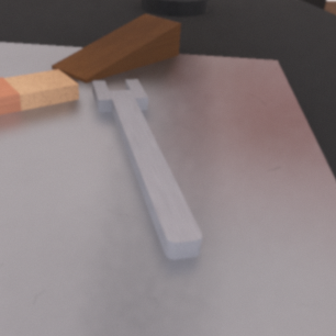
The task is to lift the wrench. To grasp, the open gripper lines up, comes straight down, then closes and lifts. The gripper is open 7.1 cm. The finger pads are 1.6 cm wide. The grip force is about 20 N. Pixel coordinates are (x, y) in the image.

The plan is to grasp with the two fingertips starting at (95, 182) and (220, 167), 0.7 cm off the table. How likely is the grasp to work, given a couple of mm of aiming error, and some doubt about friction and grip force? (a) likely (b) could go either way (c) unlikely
b
